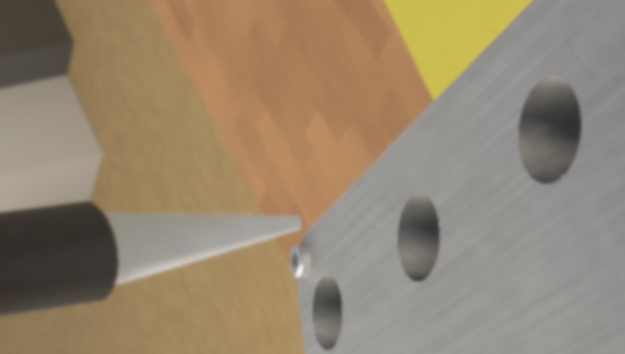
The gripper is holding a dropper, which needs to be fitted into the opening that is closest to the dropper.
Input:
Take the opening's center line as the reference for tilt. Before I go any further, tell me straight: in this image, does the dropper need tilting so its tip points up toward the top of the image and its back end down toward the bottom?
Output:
No

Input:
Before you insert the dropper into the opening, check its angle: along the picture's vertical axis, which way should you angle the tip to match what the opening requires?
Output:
Down

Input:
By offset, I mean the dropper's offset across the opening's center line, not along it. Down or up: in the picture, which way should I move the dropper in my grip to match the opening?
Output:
down

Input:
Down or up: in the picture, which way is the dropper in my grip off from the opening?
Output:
up

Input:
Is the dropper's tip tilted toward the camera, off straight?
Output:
No.

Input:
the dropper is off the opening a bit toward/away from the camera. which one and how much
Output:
away, 2 mm

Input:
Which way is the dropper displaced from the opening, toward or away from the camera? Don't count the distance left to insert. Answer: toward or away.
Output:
away

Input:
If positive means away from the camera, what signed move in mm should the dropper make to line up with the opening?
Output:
-2 mm
